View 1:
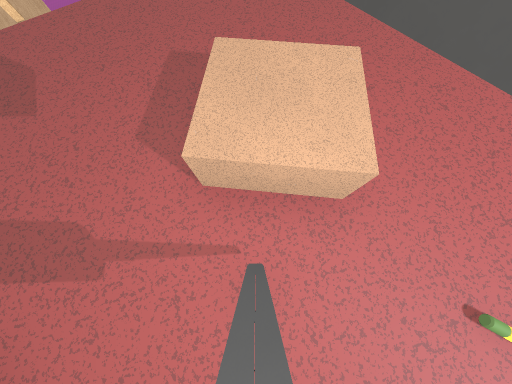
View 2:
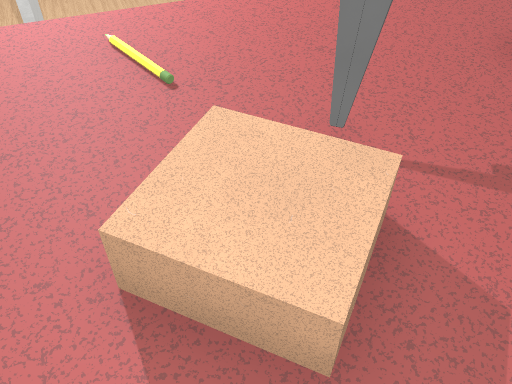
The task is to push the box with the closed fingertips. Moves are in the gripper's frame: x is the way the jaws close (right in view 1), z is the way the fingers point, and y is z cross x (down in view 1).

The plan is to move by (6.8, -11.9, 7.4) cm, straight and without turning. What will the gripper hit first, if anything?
The box
